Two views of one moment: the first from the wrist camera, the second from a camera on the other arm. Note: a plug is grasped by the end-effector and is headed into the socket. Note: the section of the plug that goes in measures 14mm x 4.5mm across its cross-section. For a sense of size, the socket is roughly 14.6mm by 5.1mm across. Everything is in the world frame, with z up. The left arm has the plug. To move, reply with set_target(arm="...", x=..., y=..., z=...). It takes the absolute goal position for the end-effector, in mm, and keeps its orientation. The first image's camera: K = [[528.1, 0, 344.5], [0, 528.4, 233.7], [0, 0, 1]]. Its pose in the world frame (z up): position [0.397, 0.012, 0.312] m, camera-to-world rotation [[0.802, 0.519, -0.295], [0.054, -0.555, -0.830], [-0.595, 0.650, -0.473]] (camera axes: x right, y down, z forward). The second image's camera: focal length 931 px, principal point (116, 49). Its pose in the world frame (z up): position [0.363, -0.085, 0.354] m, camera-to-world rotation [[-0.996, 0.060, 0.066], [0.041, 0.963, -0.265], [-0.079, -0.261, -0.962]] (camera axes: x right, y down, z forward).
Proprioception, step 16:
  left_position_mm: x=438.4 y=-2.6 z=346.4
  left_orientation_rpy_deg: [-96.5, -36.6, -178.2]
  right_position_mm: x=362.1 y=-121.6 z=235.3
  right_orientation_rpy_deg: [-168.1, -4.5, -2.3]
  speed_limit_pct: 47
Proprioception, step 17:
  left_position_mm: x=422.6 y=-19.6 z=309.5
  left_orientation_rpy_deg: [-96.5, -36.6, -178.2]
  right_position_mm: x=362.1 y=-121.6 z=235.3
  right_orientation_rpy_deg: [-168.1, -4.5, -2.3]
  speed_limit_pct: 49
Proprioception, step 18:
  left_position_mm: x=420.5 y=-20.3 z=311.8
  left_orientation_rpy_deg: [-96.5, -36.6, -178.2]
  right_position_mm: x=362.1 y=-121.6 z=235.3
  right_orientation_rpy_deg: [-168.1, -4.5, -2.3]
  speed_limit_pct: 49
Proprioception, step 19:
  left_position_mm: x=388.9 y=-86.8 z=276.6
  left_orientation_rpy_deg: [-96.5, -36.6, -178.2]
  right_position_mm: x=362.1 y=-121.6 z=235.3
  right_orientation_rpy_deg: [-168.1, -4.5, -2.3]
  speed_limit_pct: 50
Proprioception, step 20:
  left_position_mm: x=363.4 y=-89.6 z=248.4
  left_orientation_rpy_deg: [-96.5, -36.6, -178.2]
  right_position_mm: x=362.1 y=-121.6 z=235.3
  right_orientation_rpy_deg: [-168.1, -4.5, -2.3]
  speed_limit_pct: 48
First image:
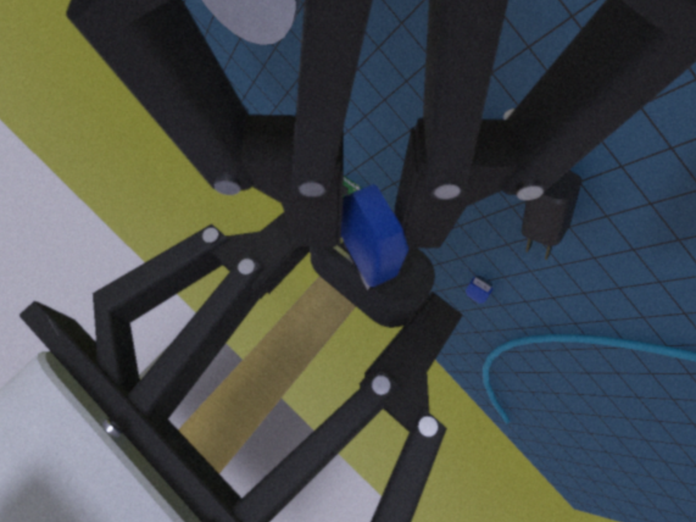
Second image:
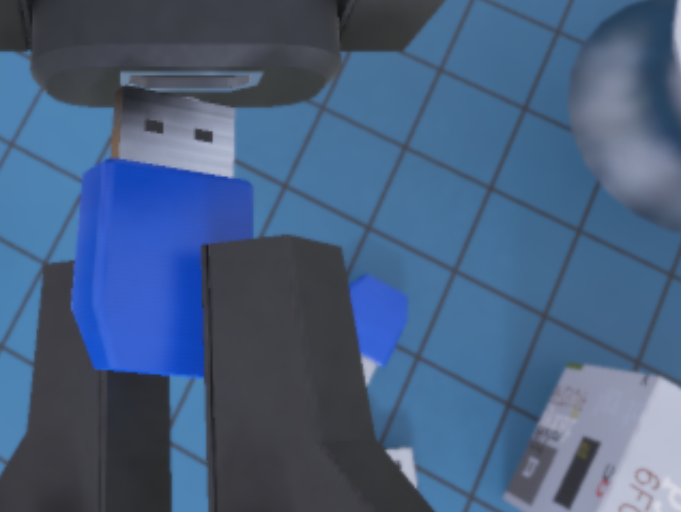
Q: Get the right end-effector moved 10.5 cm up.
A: set_target(arm="right", x=362.1, y=-121.6, z=340.3)
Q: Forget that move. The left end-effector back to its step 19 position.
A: set_target(arm="left", x=388.9, y=-86.8, z=276.6)
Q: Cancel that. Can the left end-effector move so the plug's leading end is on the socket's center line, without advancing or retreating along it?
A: set_target(arm="left", x=361.4, y=-89.2, z=244.8)
